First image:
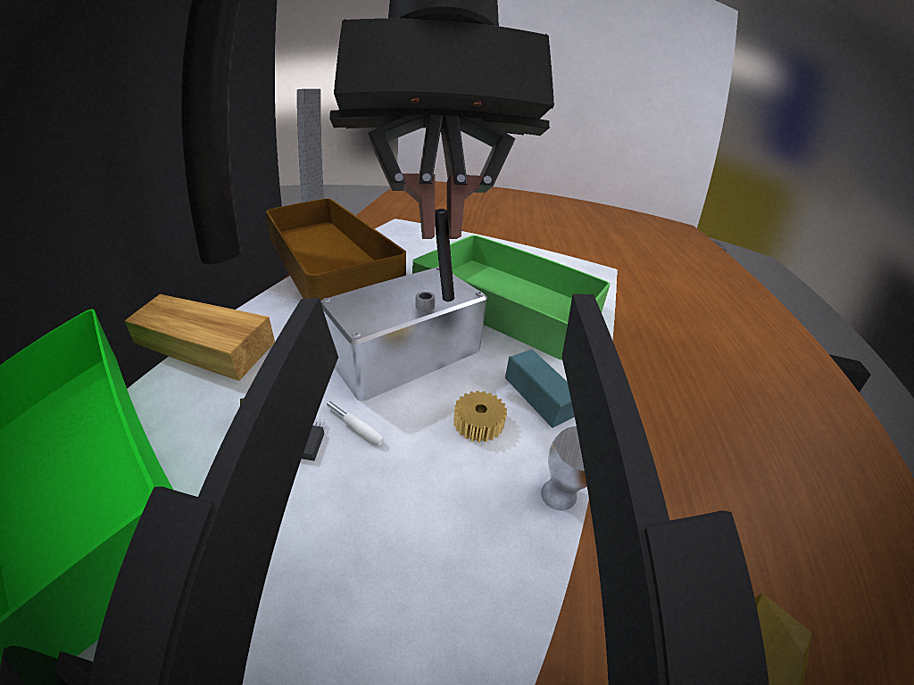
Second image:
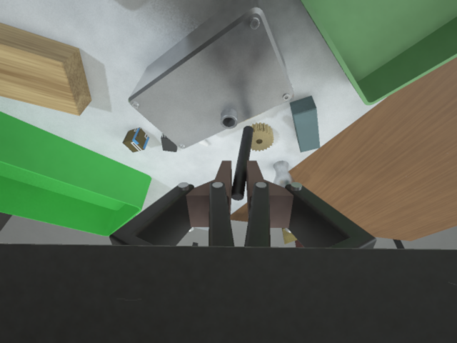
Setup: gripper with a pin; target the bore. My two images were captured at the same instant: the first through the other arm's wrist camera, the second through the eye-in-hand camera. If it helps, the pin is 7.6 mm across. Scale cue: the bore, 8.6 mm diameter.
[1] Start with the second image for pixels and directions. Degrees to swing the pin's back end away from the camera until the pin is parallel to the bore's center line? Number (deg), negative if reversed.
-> 0

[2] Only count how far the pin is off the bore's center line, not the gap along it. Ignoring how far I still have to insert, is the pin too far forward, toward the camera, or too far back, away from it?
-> It's too far back.

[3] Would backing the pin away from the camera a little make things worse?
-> Yes

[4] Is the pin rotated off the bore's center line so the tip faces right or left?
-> right

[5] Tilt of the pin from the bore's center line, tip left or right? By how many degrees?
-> right, 8 degrees

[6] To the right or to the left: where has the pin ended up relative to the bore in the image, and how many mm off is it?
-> To the right, 14.1 mm

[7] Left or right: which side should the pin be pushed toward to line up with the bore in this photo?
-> left
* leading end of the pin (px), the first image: (448, 299)
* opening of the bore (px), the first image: (425, 295)
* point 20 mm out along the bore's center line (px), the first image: (426, 267)
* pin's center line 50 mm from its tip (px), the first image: (441, 223)
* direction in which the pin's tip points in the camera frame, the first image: [0.07, 0.80, 0.60]
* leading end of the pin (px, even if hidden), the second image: (248, 129)
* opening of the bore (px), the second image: (228, 122)
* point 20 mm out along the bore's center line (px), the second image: (227, 142)
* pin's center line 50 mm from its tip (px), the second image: (238, 185)
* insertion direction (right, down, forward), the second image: [0.02, -0.80, 0.61]
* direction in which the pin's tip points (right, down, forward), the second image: [0.16, -0.79, 0.60]
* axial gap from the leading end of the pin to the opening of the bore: 0.6 mm
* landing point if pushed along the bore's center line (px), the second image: (248, 128)
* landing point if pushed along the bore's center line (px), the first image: (448, 300)

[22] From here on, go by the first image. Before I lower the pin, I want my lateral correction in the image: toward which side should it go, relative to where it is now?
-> The left.
